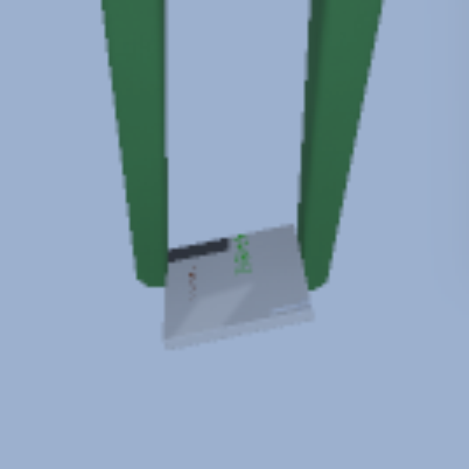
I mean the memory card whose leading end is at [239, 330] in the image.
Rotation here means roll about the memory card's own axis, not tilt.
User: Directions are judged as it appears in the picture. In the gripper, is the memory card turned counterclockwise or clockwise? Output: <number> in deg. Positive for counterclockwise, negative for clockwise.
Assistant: 14

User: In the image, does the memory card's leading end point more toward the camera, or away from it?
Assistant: toward

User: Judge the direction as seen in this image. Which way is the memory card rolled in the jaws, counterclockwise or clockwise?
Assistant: counterclockwise

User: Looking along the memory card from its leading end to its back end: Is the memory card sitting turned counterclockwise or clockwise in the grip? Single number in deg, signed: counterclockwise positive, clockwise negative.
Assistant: 14
